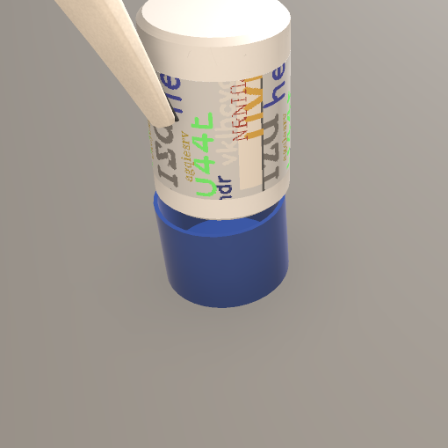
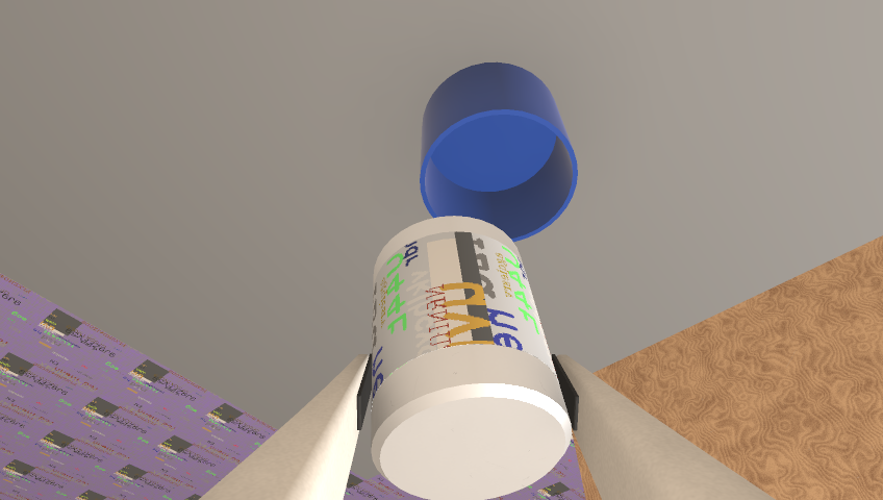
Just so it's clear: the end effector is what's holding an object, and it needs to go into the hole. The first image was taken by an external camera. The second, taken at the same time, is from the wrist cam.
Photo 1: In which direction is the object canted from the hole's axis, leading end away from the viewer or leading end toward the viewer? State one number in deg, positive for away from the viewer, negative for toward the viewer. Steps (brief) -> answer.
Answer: Leading end at (223, 184)
50 mm back along its center line: (216, 54)
If it were straight, that would be at (208, 59)
The difference has a component of 4.4 px away from the viewer
At about 1.49 px/mm, that's 4.4 / 1.49 = 3.0 mm
Its back end leans asin(3.0 / 50) = 3° that way, so its leading end points toward the viewer
=> -3

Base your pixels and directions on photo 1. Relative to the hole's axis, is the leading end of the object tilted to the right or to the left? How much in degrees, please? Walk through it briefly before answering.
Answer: Leading end at (223, 184)
50 mm back along its center line: (216, 54)
If it were straight, that would be at (208, 59)
The difference has a component of 8.0 px to the right
At about 3.15 px/mm, that's 8.0 / 3.15 = 2.5 mm
Its back end leans asin(2.5 / 50) = 3° that way, so its leading end points to the left
=> Left, 3 deg

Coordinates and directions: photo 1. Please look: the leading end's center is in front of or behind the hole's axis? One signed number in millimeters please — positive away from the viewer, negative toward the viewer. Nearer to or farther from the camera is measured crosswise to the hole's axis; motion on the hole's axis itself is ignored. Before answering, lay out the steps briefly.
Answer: Photo 1: leading end at (223, 184), hole at (219, 194)
Photo 2: leading end at (447, 272), hole at (498, 182)
Let g be the gap along the axis, d the offset away from photo 1's camera, and s the offset to the right in photo 1
s ≈ 1.7 mm
In photo 1 it looks 3.3 mm out along the axis: 0.79 g + 0.61 d = 3.3
In photo 2 it looks 25.8 mm out along the axis: 0.54 g - 0.46 d + 0.7 s = 25.8
Solving: g = 23.9 mm, d = -25.5 mm
=> -25.5
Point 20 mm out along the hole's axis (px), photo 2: (503, 217)
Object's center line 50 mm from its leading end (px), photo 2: (465, 401)
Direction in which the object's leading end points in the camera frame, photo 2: [-0.08, -0.62, 0.78]
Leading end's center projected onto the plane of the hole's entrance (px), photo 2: (446, 228)
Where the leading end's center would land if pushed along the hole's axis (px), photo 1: (229, 234)
